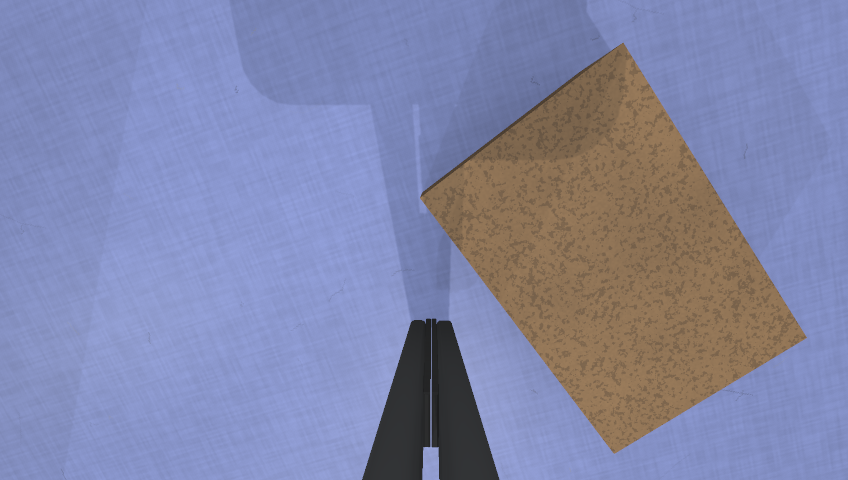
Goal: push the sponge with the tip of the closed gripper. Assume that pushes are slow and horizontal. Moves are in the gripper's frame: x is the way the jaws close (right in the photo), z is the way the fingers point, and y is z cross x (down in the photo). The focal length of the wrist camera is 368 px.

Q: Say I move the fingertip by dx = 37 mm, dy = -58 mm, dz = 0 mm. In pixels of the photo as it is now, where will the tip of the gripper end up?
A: (557, 154)

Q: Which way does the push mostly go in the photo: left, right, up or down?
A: up

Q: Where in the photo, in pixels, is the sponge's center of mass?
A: (596, 258)

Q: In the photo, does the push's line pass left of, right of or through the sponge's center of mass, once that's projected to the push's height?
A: Left of it

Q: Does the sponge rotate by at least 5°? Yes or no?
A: Yes
